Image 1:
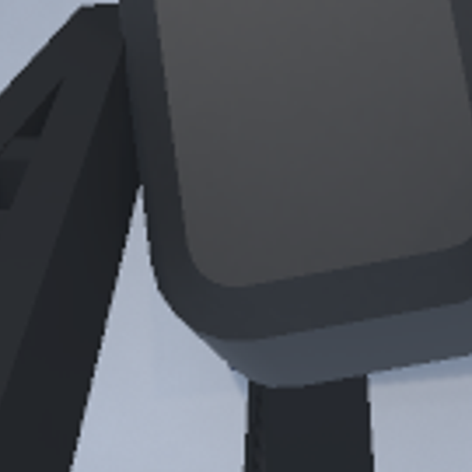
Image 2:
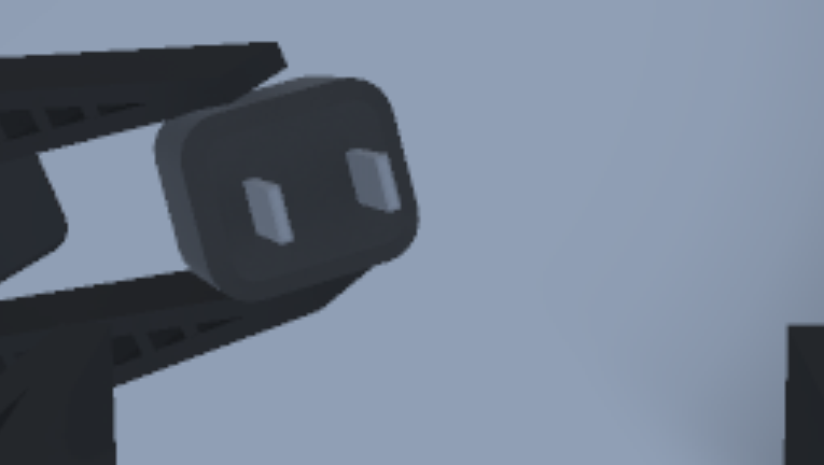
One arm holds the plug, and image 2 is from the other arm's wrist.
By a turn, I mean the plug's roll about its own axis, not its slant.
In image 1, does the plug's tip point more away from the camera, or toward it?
away
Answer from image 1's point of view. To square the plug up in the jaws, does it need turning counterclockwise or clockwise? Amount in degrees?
clockwise, 10°
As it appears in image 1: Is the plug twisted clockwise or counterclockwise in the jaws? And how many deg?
counterclockwise, 10°
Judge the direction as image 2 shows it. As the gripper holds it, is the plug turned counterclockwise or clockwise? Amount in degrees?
clockwise, 10°
